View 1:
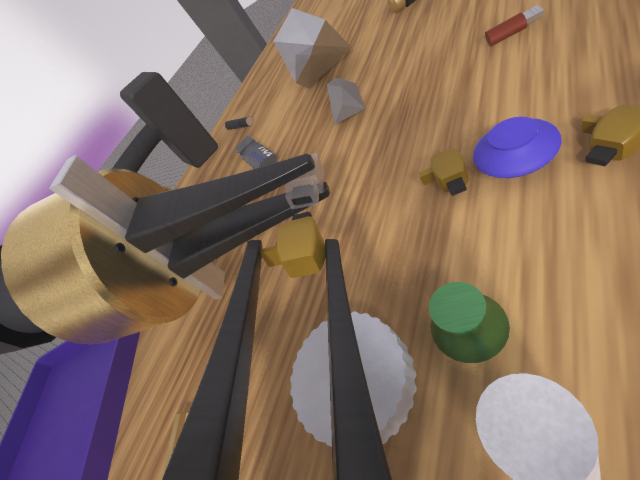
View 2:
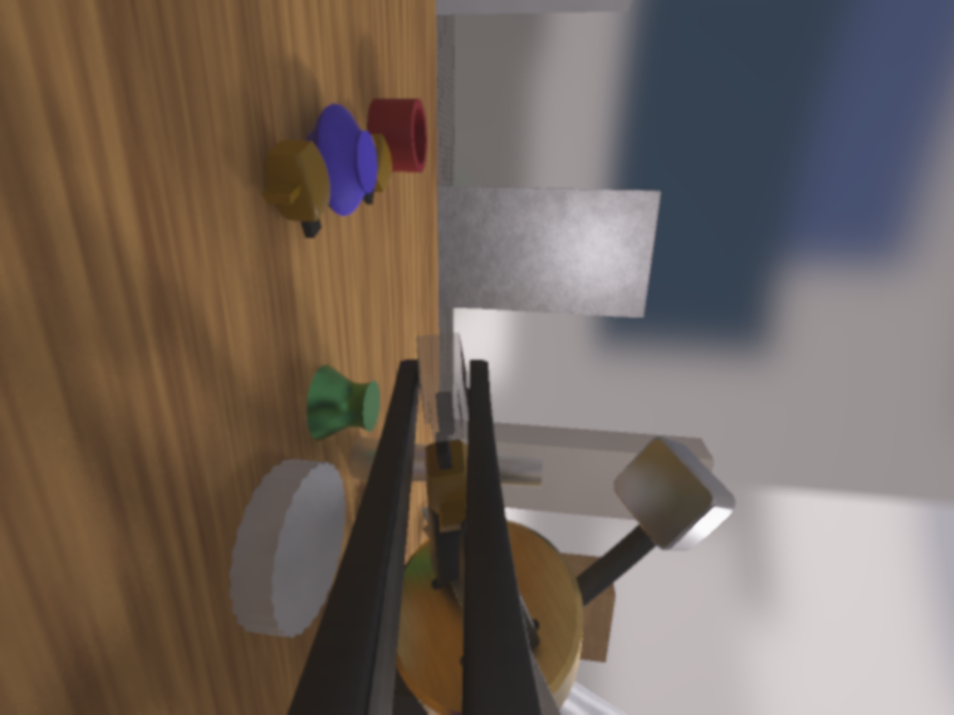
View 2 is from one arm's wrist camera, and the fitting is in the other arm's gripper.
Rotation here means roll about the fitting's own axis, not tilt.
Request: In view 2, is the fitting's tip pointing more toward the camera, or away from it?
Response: Toward

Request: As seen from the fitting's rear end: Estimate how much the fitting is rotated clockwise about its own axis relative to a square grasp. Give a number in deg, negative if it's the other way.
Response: -18
